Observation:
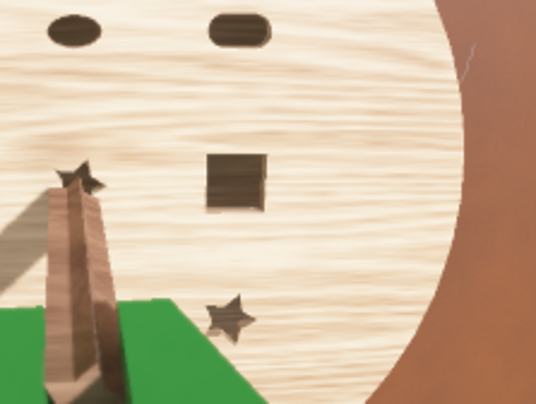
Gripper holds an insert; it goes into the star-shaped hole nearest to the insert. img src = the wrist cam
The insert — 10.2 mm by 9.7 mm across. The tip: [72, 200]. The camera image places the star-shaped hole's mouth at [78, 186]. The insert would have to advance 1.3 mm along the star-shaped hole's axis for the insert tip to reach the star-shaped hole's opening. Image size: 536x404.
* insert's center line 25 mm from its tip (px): [75, 244]
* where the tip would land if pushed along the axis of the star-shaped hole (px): [72, 198]

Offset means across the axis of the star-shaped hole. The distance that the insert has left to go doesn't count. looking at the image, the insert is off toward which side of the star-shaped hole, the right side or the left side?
the left side

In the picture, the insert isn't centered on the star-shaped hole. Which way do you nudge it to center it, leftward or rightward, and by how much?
Rightward, 1 mm

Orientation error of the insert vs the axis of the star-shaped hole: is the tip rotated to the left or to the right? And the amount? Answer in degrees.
0 deg

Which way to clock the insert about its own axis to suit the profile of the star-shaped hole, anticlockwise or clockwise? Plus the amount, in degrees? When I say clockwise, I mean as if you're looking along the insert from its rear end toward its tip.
2 deg clockwise

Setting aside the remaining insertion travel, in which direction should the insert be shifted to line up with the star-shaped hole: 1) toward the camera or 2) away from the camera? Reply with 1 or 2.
1

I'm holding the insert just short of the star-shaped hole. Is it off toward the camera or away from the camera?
It's off away from the camera.
